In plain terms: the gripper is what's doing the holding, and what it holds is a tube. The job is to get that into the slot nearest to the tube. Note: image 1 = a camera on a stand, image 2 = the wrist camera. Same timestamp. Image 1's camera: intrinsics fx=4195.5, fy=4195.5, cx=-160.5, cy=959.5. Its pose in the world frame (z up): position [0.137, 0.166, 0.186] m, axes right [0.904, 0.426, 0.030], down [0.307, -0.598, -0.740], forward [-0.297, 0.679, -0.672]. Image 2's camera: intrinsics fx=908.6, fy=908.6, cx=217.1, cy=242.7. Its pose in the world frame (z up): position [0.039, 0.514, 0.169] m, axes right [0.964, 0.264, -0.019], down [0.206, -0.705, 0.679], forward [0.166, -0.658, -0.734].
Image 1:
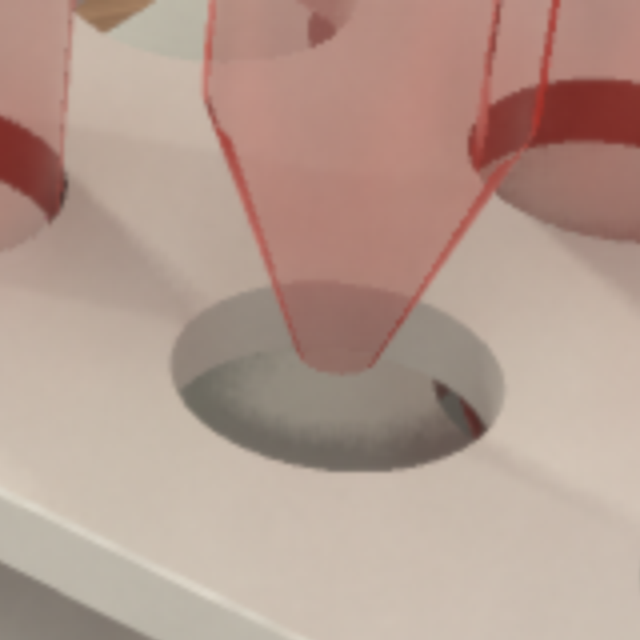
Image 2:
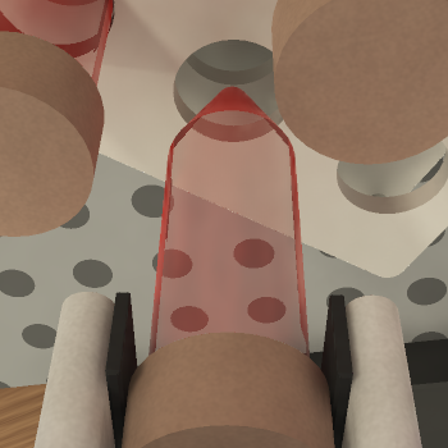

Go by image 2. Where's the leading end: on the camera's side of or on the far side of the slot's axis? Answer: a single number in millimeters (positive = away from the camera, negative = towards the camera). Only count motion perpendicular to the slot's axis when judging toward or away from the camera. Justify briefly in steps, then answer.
Image 2: leading end at (232, 99), slot at (233, 93)
Image 1: leading end at (337, 352), slot at (337, 374)
Let g be the gap along the axis, d the offset away from image 2's camera, and s the offset to the right in image 2
s ≈ -0.2 mm
In image 2 it looks 1.2 mm out along the axis: 0.55 g + 0.84 d = 1.2
In image 1 it looks 1.6 mm out along the axis: 0.83 g - 0.56 d - 0.01 s = 1.6
Solving: g = 2.0 mm, d = 0.1 mm
=> 0.1
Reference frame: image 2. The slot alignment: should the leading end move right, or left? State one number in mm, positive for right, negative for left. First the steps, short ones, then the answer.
Leading end at (232, 99), slot at (233, 93)
Gap along the axis ≈ 2.0 mm
Pushed straight in, it lands at (232, 93)
Its miss has a component of 1.1 px left
Scale that way ≈ 4.94 px/mm
Offset = 1.1 / 4.94 = 0.2 mm
=> 0.2
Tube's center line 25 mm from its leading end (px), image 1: (377, 46)
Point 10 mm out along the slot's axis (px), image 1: (352, 257)
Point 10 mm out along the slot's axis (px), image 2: (233, 121)
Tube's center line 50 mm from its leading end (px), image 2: (230, 274)
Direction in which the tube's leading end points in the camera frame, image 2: [0.02, -0.68, 0.73]
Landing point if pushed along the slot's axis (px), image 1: (334, 374)
